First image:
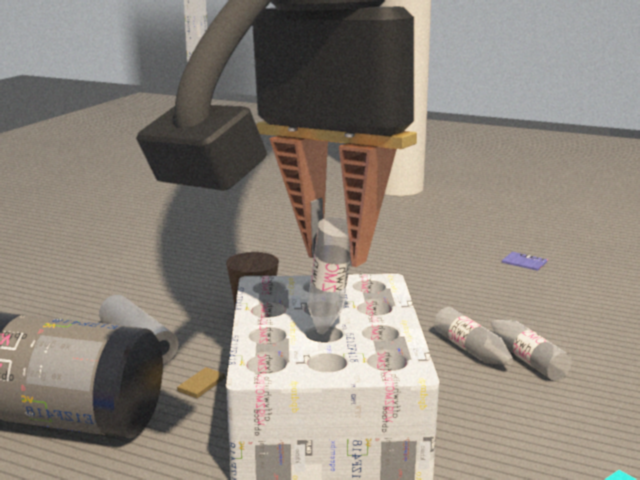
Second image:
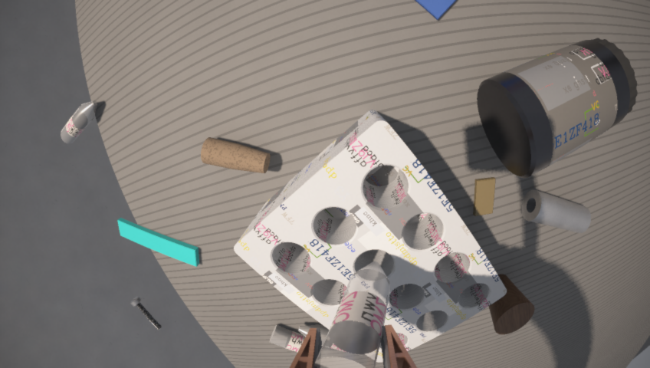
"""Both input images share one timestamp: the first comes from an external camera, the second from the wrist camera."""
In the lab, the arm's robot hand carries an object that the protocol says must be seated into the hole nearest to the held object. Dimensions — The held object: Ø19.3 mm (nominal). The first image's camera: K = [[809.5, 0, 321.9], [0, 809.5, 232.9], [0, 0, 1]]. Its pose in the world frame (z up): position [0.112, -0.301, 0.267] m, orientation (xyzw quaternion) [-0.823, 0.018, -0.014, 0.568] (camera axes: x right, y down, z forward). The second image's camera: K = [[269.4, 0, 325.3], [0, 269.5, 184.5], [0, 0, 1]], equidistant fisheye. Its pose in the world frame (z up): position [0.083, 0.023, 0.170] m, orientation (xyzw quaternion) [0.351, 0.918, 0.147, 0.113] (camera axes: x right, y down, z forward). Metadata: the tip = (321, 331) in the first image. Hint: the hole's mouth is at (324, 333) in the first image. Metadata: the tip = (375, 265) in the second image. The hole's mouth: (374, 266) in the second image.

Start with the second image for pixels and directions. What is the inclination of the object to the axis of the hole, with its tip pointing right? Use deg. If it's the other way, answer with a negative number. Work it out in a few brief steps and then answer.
Tip at (375, 265)
50 mm back along its center line: (354, 338)
If it were straight, that would be at (380, 345)
The difference has a component of 25.7 px left
At about 2.75 px/mm, that's 25.7 / 2.75 = 9.3 mm
Its rear end leans asin(9.3 / 50) = 11° that way, so its tip points right
Answer: 11
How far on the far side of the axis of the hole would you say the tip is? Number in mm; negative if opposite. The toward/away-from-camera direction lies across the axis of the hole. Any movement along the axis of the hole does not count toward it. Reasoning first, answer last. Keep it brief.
The second image: tip at (375, 265), hole at (374, 266)
The first image: tip at (321, 331), hole at (324, 333)
Let g be the gap along the axis, d the offset away from the second image's camera, and s the offset to the right in the second image
s ≈ 0.4 mm
In the second image it looks -0.7 mm out along the axis: 0.62 g + 0.79 d = -0.7
In the first image it looks 0.8 mm out along the axis: 0.89 g + 0.4 d + 0.24 s = 0.8
Solving: g = 1.8 mm, d = -2.3 mm
Answer: -2.3
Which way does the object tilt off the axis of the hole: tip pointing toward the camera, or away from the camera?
Away
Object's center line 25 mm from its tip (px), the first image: (327, 294)
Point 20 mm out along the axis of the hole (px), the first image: (324, 300)
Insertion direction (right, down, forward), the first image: [0.00, 0.94, 0.35]
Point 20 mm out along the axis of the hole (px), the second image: (376, 292)
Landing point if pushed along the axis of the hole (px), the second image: (375, 263)
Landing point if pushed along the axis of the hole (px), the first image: (321, 334)
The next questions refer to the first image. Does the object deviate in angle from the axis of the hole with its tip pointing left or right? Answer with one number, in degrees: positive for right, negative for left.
-7
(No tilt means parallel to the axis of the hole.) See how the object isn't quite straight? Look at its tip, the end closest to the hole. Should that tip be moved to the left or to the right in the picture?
Right
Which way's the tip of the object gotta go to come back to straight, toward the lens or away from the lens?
Toward
